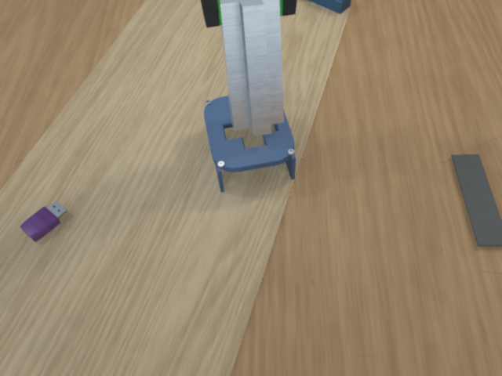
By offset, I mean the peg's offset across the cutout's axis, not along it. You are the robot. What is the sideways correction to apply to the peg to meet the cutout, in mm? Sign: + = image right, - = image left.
-5.7 mm

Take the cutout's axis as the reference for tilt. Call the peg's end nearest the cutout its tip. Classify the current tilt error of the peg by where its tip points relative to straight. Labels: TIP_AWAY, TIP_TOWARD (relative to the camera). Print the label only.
TIP_TOWARD

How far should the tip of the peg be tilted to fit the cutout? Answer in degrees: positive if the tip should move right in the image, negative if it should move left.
-2°

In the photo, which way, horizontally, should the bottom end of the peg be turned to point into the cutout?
Left

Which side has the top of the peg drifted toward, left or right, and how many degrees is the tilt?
Left, 2°

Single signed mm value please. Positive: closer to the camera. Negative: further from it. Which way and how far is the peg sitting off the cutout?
2.3
